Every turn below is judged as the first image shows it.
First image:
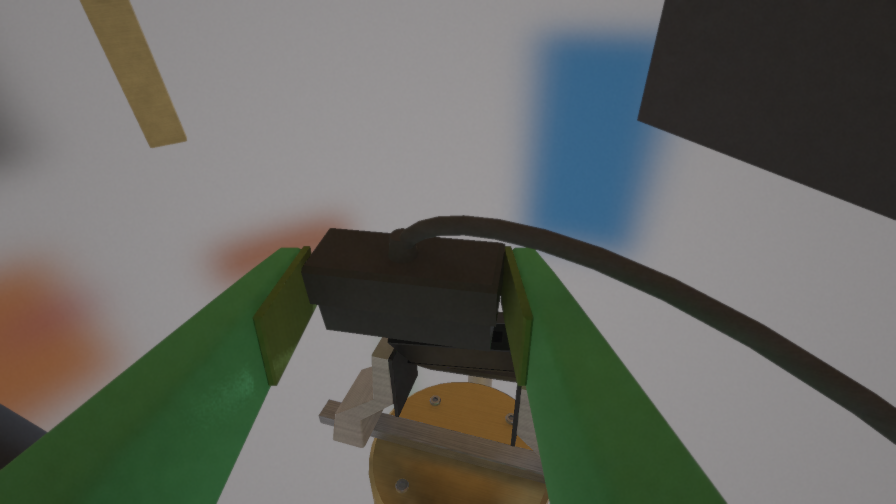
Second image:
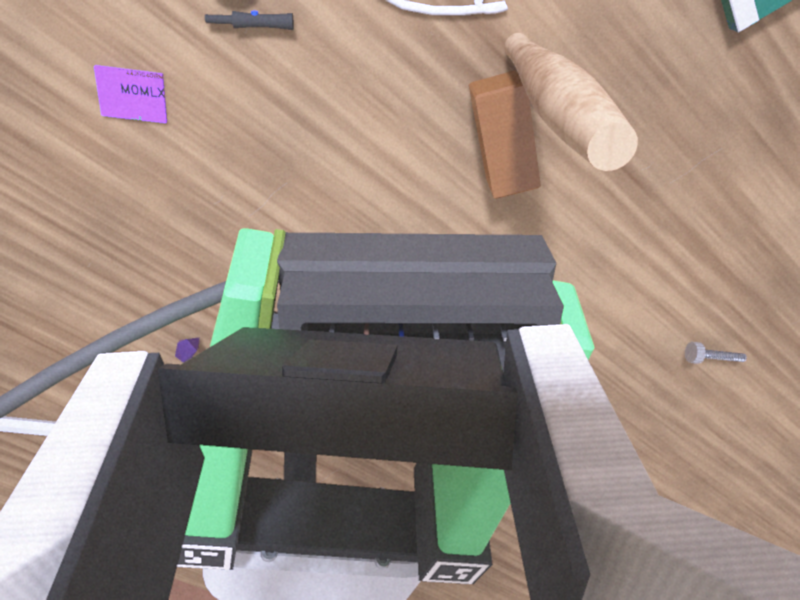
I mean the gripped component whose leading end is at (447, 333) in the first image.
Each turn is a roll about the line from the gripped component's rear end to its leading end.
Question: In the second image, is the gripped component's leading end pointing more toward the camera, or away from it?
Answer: Away

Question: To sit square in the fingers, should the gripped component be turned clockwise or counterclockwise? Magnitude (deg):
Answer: Clockwise, 5.7°

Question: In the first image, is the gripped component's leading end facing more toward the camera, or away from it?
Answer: Toward
